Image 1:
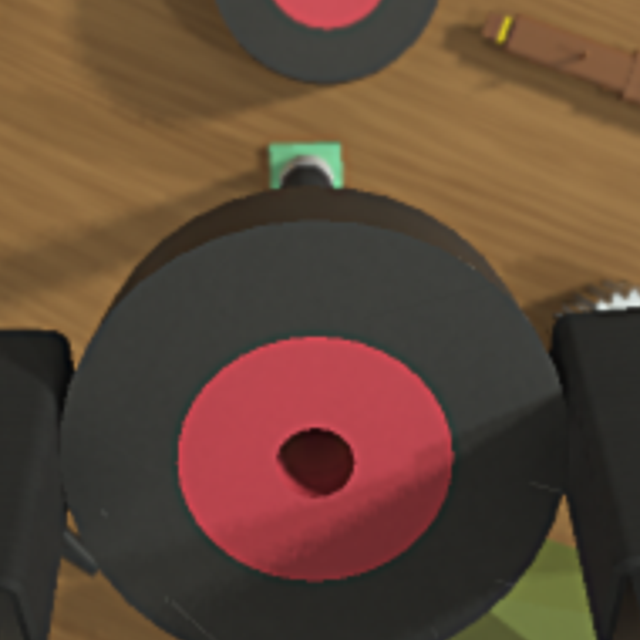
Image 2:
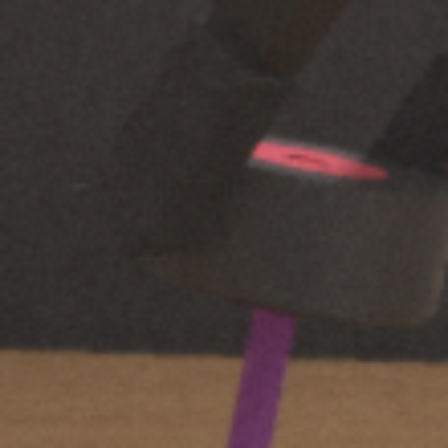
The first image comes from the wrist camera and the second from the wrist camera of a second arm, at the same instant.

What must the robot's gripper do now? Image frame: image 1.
It's lined up and straight, so slide it straight on.
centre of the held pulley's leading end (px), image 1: (313, 396)
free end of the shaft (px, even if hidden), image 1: (312, 384)
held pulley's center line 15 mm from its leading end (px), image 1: (315, 458)
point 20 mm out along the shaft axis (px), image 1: (315, 464)
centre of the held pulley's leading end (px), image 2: (281, 281)
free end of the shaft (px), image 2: (275, 309)
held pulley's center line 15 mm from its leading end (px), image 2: (304, 167)
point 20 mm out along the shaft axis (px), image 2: (306, 157)
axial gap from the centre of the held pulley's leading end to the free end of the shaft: 3.7 mm
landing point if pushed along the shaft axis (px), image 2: (275, 309)
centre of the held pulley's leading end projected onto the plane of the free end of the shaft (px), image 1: (312, 383)
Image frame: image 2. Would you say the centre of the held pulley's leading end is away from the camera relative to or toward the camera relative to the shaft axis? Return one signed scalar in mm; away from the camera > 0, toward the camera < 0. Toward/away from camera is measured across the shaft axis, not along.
0.0
